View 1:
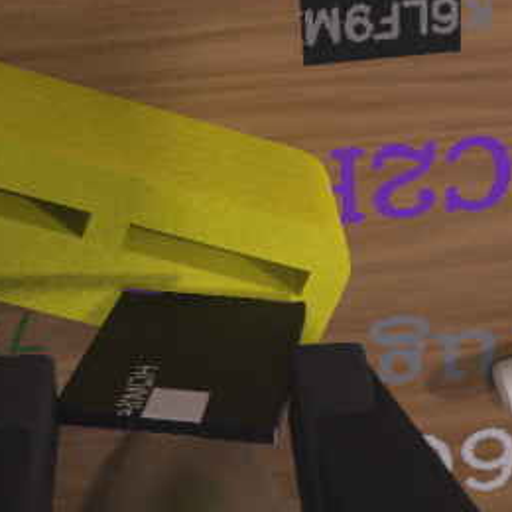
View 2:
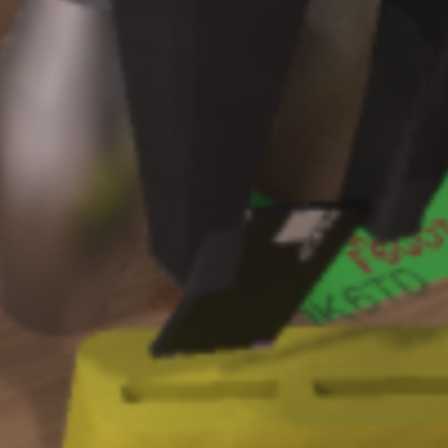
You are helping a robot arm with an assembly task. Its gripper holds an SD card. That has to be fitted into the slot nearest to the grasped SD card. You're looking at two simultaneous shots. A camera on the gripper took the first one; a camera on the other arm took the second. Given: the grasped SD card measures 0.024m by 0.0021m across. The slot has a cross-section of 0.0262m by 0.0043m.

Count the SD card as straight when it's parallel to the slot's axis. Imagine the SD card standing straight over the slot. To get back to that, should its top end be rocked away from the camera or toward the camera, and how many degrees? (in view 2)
Away from the camera, 2.1 degrees.
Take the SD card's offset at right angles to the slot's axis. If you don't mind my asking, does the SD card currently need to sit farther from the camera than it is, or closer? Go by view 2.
closer
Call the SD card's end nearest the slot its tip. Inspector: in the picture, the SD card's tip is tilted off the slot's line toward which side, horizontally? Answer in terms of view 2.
Left
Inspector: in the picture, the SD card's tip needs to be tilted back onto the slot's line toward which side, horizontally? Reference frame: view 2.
Right
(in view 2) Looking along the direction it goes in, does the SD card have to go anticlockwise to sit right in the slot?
No
